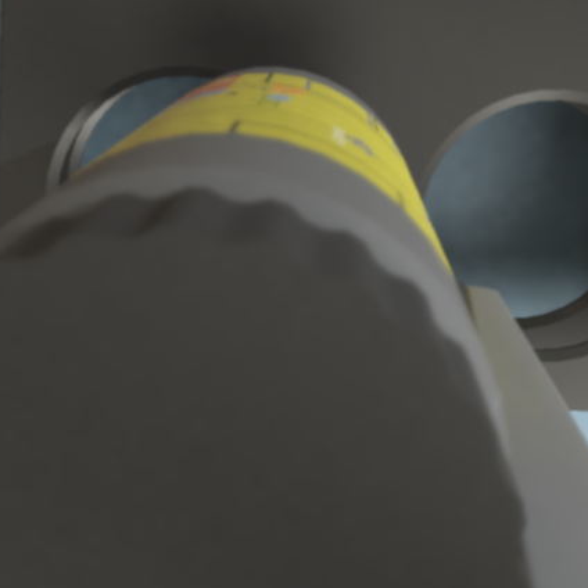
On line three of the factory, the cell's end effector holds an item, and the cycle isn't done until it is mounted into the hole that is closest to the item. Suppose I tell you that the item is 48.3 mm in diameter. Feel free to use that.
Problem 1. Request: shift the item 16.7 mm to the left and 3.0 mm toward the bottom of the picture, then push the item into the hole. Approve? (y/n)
No. Tilt the item's tail end 4° to the right and 3° toward the top of the picture, pivoting on its leading end. Then make that move, and guide it straight in.
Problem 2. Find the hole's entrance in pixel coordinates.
(183, 205)
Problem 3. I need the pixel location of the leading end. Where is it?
(270, 203)
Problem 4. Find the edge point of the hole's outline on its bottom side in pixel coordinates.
(184, 328)
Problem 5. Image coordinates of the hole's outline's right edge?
(311, 205)
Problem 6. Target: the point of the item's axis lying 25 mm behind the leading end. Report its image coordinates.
(260, 239)
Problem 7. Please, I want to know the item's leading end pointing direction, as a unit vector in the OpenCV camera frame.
[0.09, -0.19, 0.98]
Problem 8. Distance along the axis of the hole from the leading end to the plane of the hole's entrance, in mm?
Can't tell exactly when looking along the axis: probably 2 to 22 mm. A look from the side would settle it.
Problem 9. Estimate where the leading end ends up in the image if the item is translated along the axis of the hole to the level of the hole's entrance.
(269, 189)
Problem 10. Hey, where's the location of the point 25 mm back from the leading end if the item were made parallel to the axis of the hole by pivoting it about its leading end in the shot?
(272, 230)
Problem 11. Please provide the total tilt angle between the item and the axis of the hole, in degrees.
5°
